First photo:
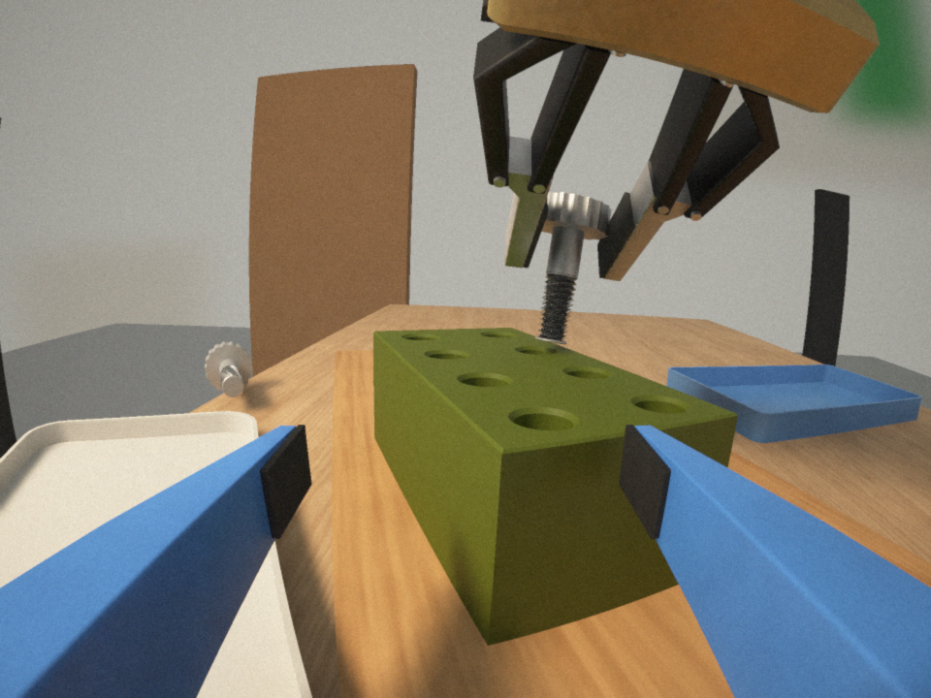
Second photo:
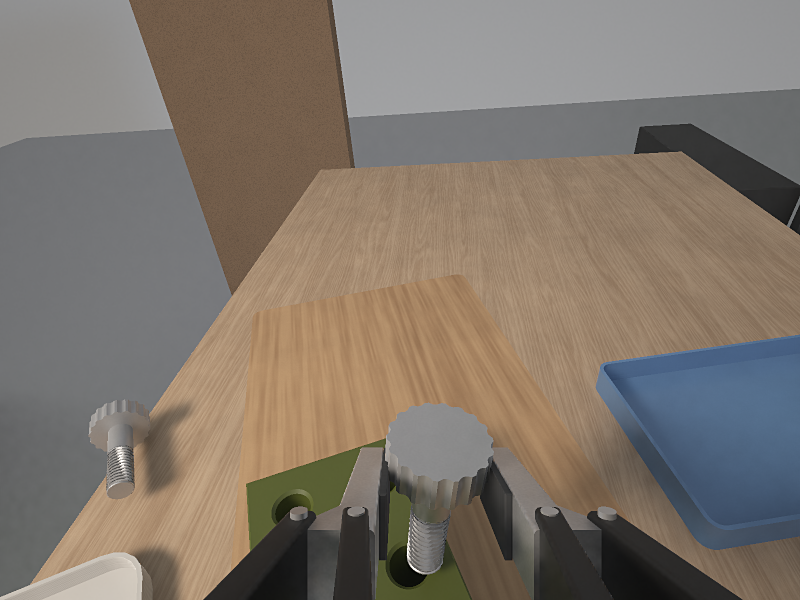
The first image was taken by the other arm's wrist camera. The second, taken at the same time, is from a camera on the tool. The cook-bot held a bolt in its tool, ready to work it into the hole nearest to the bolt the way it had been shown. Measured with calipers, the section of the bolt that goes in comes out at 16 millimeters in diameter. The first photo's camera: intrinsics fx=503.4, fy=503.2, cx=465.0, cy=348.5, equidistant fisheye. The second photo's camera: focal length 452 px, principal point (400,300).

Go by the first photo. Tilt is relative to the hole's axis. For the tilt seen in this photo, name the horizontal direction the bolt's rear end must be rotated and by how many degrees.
Left, 6°

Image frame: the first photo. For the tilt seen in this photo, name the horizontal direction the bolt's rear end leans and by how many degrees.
Right, 6°

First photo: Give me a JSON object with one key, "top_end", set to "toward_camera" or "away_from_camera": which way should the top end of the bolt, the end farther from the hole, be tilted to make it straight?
{"top_end": "toward_camera"}

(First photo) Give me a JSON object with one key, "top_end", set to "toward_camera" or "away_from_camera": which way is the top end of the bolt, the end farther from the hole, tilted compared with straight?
{"top_end": "away_from_camera"}

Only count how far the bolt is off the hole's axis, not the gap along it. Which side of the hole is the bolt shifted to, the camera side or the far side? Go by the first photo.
The far side, 1.6 mm.

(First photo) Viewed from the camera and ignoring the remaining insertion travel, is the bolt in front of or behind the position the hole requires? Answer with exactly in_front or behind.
behind

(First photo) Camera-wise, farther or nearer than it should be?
Farther

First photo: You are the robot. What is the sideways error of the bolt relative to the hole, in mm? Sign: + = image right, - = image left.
+6.8 mm

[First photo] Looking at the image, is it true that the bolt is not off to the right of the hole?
No

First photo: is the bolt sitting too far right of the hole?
yes
